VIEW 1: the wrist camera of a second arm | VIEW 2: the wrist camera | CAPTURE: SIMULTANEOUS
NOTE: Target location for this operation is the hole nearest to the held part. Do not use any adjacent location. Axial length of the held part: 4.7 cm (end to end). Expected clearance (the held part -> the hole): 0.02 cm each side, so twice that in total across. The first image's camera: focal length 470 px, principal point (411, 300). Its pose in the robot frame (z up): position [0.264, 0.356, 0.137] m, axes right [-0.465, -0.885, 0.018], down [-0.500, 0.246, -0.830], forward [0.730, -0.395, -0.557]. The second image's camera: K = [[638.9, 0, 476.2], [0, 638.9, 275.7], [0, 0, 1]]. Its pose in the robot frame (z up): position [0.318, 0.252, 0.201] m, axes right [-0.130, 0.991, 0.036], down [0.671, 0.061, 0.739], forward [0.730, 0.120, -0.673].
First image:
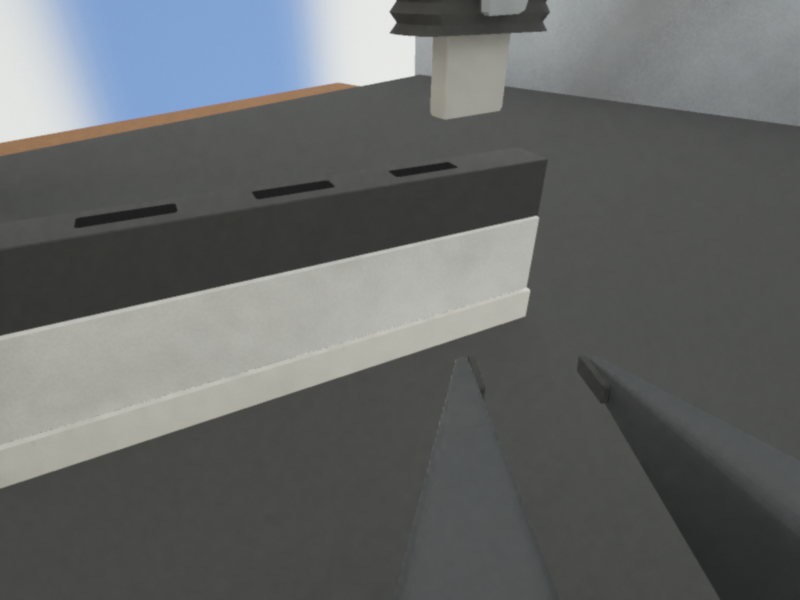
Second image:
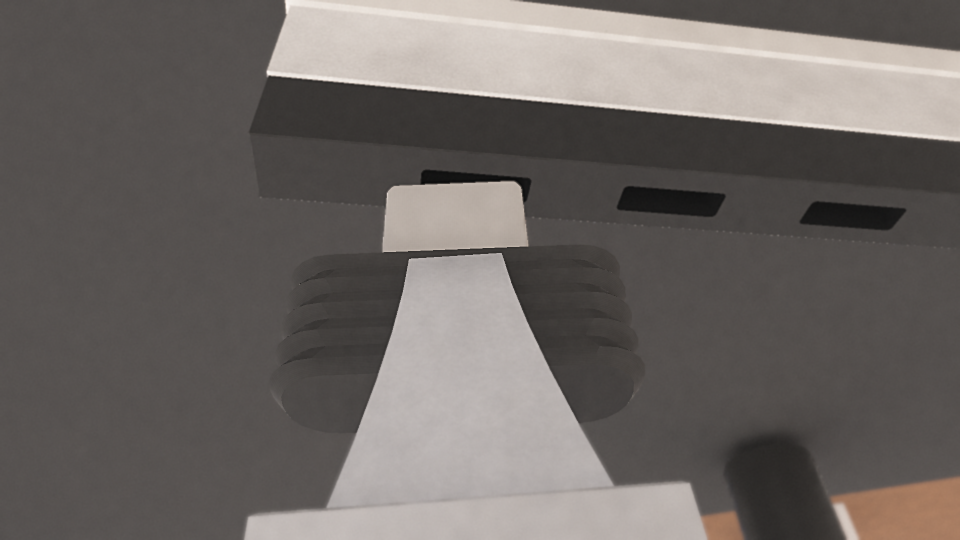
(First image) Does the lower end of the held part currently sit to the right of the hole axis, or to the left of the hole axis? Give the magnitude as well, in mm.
right, 14.2 mm
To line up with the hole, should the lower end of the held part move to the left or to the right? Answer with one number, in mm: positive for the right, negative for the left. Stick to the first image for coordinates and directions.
-14.2
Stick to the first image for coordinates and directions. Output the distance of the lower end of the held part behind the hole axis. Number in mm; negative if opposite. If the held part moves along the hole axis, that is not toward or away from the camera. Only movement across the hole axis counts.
-9.5
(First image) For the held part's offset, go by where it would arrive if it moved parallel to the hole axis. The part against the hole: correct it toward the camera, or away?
away
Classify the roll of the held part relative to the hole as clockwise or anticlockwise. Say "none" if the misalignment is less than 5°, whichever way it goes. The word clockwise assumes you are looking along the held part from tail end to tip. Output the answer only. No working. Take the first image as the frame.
anticlockwise
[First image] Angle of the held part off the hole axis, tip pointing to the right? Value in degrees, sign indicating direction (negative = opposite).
0
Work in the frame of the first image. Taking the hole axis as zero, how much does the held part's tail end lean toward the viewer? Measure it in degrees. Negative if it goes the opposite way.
0
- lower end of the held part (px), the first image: (466, 112)
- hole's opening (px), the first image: (423, 169)
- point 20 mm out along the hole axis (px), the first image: (425, 114)
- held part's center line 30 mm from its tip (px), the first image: (475, 8)
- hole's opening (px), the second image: (475, 186)
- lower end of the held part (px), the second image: (454, 197)
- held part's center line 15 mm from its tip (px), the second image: (455, 250)
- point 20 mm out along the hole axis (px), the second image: (478, 243)
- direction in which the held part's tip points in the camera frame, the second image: [-0.04, -0.74, 0.67]
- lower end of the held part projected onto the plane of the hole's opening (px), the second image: (453, 131)
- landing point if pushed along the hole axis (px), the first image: (461, 179)
